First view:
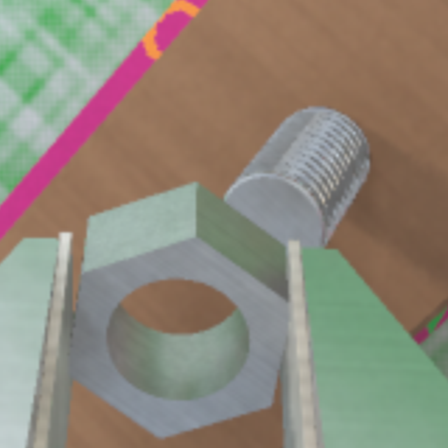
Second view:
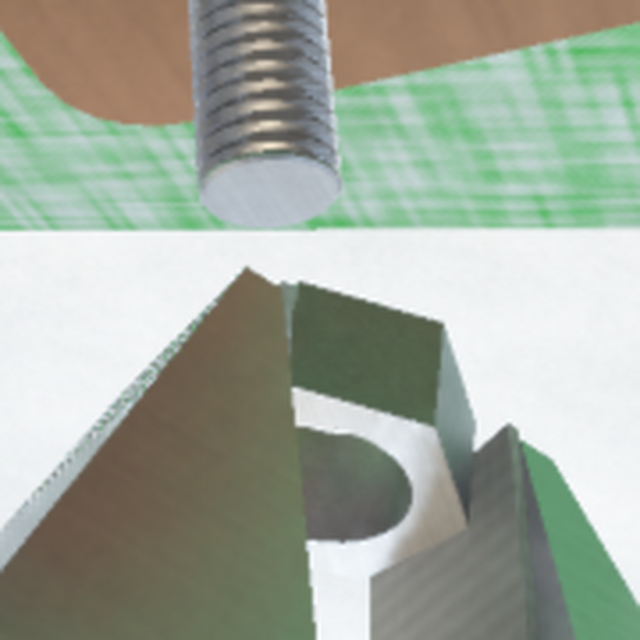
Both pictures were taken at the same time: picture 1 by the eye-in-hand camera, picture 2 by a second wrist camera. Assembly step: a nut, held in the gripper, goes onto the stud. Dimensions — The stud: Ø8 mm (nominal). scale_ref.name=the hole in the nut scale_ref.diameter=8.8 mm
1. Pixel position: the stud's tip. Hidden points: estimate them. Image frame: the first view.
[271, 225]

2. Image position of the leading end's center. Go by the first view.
[179, 277]

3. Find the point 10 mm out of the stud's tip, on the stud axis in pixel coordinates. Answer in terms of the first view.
[227, 286]

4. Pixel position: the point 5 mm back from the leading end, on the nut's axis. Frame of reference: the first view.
[178, 323]

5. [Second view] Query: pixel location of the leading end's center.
[338, 377]

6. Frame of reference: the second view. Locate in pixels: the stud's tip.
[270, 194]

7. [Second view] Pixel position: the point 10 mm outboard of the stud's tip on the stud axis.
[282, 368]

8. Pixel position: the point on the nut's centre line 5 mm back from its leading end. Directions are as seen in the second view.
[326, 456]

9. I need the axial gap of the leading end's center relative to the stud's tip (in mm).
9.8 mm

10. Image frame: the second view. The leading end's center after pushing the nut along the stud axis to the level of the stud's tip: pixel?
[322, 208]

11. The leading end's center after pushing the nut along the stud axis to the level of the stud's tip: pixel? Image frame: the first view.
[225, 219]

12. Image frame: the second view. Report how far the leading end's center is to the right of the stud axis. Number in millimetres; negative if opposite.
+2.8

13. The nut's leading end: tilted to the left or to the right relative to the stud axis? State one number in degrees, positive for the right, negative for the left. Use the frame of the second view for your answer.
+10.7

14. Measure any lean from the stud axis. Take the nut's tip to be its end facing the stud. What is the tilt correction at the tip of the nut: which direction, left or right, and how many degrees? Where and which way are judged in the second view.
Left, 10.7°

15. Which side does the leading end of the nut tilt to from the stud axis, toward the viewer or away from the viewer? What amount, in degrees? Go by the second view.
Away, 16.9°

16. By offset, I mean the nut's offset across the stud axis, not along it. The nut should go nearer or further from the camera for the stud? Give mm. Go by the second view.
Nearer, 2.0 mm.
